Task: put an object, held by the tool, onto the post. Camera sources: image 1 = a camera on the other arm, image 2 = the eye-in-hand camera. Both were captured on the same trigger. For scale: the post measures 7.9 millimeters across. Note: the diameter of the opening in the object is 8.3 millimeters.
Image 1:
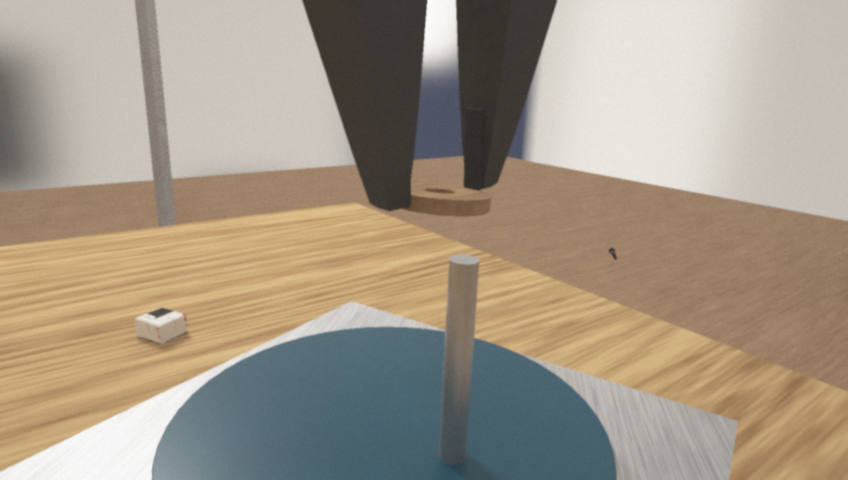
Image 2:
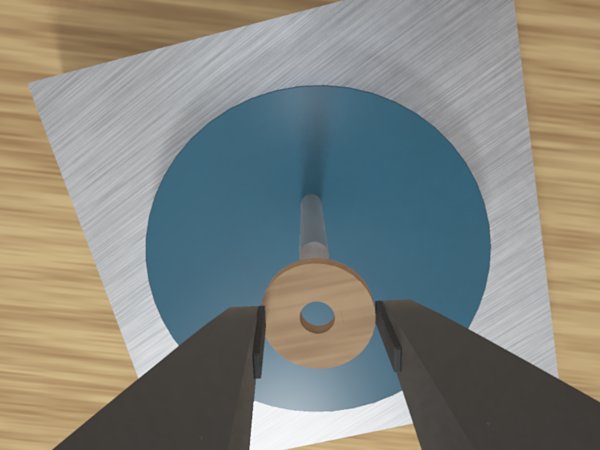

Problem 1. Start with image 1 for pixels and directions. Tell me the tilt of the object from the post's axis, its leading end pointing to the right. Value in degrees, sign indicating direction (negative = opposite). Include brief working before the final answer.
Leading end at (438, 206)
10 mm back along its center line: (442, 167)
If it were straight, that would be at (440, 168)
The difference has a component of 1.8 px to the right
At about 3.88 px/mm, that's 1.8 / 3.88 = 0.5 mm
Its rear end leans asin(0.5 / 10) = 3° that way, so its leading end points to the left
Final answer: -3
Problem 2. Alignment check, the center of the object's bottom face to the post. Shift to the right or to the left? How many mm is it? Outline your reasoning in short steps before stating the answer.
Leading end at (438, 206), post at (464, 259)
Gap along the axis ≈ 12.4 mm
Pushed straight on, it lands at (436, 250)
Its miss has a component of 28.3 px to the left
Scale that way ≈ 3.8 px/mm
Offset = 28.3 / 3.8 = 7.4 mm
Final answer: right, 7.4 mm
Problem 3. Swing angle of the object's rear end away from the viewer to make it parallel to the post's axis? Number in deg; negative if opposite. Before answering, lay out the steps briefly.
Leading end at (438, 206)
10 mm back along its center line: (442, 167)
If it were straight, that would be at (440, 168)
The difference has a component of 0.4 px away from the viewer
At about 0.63 px/mm, that's 0.4 / 0.63 = 0.6 mm
Its rear end leans asin(0.6 / 10) = 3° that way, so its leading end points toward the viewer
Final answer: -3
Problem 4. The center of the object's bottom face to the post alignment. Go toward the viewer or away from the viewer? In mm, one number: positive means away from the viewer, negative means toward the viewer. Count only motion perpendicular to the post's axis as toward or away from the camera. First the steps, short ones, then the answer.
Image 1: leading end at (438, 206), post at (464, 259)
Image 2: leading end at (318, 310), post at (314, 256)
Let g be the gap along the axis, d the offset away from image 1's camera, and s the offset to the right in image 1
s ≈ -7.5 mm
In image 1 it looks 13.5 mm out along the axis: 0.95 g + 0.32 d + 0.01 s = 13.5
In image 2 it looks 0.2 mm across the axis (right is positive): -0.78 d - 0.63 s = 0.2
Solving: g = 12.3 mm, d = 5.8 mm
Final answer: -5.8
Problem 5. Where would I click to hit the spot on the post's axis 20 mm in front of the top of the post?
(469, 182)
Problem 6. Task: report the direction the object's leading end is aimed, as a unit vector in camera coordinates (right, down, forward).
[-0.09, 0.97, 0.23]
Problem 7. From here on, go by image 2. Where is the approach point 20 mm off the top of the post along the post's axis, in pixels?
(315, 286)
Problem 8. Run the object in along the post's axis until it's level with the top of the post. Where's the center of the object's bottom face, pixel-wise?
(316, 289)
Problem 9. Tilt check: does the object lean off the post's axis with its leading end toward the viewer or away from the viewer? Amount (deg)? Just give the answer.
0°
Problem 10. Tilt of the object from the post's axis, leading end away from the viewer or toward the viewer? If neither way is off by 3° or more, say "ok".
ok
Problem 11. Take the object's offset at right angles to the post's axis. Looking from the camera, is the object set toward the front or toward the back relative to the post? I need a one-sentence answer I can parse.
It is set toward the back.
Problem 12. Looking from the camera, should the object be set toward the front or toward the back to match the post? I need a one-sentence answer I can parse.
It should be set toward the front.
